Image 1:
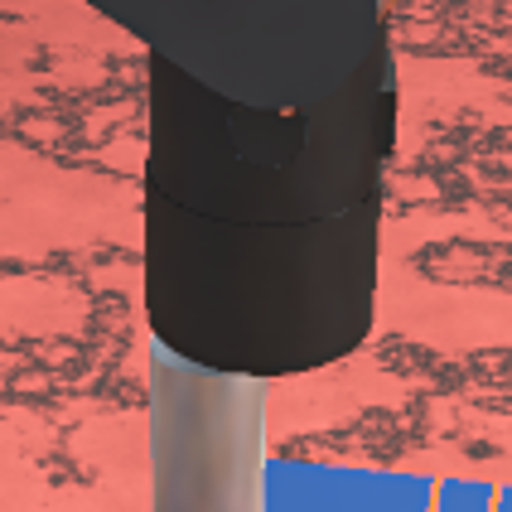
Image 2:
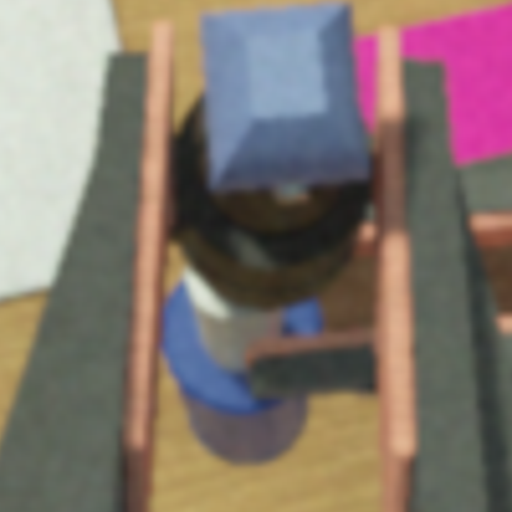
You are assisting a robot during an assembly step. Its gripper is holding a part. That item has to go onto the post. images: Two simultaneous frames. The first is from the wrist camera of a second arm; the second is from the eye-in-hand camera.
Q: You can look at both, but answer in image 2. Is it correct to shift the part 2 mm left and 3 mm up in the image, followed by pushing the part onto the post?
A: Not yet. That move goes the wrong way. Shift the part 2 mm left and 3 mm down in the image. Then guide it straight on.
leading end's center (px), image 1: [260, 315]
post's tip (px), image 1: [209, 344]
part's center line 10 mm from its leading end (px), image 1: [264, 153]
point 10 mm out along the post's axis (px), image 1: [211, 186]
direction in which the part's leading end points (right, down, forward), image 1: [-0.02, 0.76, 0.65]
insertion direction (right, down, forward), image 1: [-0.02, 0.77, 0.64]
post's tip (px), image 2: [236, 268]
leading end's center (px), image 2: [267, 217]
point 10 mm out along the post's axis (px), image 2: [234, 247]
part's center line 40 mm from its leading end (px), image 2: [283, 90]
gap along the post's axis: 3 mm
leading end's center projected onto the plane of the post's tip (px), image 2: [267, 225]
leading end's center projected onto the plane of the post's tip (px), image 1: [258, 366]
